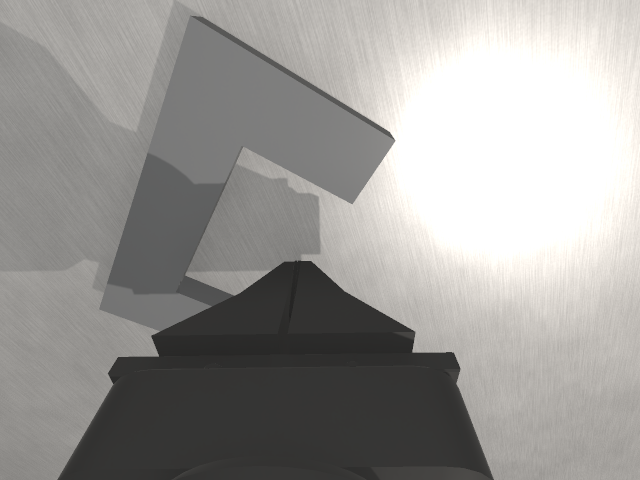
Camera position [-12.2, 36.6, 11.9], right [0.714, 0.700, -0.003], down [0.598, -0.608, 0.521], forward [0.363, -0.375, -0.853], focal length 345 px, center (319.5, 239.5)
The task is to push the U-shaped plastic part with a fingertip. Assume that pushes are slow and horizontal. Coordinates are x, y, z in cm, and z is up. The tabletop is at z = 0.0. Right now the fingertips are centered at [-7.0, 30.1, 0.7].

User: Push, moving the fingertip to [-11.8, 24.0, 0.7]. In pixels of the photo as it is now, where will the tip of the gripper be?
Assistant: [116, 289]

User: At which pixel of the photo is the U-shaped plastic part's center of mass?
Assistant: [211, 221]

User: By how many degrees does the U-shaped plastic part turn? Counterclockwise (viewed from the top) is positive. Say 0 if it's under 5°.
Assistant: -24

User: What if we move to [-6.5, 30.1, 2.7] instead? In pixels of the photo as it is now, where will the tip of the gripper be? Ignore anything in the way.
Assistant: [305, 311]

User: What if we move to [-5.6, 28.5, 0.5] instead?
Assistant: [297, 306]
